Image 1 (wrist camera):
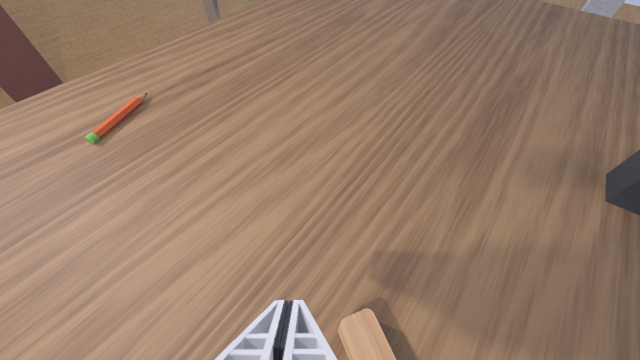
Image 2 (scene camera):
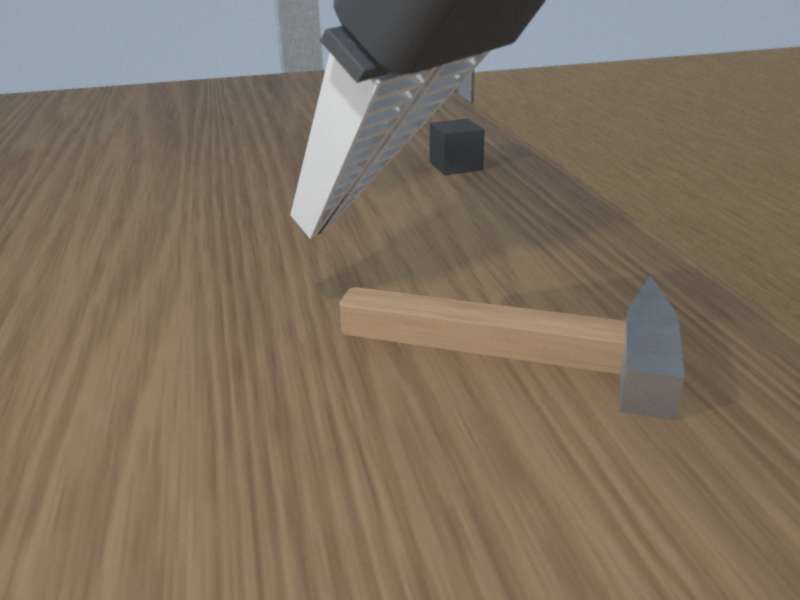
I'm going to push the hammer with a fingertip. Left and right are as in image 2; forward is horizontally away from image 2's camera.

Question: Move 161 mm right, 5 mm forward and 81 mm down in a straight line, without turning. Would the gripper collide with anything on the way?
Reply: Yes
